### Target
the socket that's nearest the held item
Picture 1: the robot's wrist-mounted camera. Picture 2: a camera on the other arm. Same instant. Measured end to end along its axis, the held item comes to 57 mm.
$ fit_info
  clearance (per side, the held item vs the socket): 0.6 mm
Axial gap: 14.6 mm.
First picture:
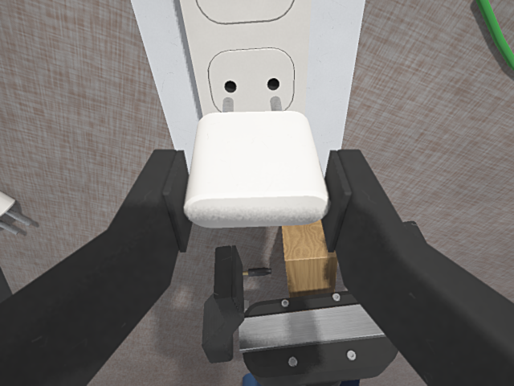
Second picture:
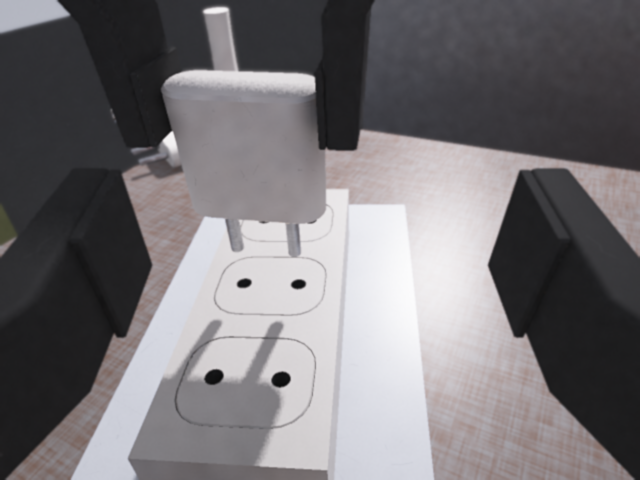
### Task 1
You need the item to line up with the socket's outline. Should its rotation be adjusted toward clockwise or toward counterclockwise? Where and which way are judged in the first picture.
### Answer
It should be adjusted toward counterclockwise.

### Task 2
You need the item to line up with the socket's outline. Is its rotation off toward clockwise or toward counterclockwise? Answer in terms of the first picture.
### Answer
It's off toward clockwise.

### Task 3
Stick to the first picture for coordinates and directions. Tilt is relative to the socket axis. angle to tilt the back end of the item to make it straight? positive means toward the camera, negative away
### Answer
+6°

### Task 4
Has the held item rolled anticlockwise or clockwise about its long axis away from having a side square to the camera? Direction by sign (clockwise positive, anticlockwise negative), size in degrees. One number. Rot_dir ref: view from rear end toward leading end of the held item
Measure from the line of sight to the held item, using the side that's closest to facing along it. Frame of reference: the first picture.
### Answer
2

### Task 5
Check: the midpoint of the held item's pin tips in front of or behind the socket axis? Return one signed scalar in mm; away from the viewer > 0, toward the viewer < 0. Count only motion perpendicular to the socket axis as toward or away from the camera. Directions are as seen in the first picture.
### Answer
0

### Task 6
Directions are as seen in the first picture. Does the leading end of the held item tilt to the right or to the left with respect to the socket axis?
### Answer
left

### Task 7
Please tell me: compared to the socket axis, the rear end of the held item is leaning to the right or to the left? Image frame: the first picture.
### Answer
right
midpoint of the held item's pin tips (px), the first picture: (251, 100)
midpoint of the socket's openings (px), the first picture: (251, 85)
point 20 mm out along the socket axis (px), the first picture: (251, 105)
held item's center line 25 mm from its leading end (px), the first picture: (253, 139)
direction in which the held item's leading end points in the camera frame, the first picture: [-0.04, -0.75, 0.66]
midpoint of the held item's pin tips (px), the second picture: (266, 251)
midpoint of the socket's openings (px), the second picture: (271, 283)
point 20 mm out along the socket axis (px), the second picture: (264, 236)
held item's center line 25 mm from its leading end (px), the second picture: (257, 189)
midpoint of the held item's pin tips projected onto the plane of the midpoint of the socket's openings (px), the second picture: (271, 284)
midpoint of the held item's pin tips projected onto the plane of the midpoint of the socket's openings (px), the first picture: (252, 86)
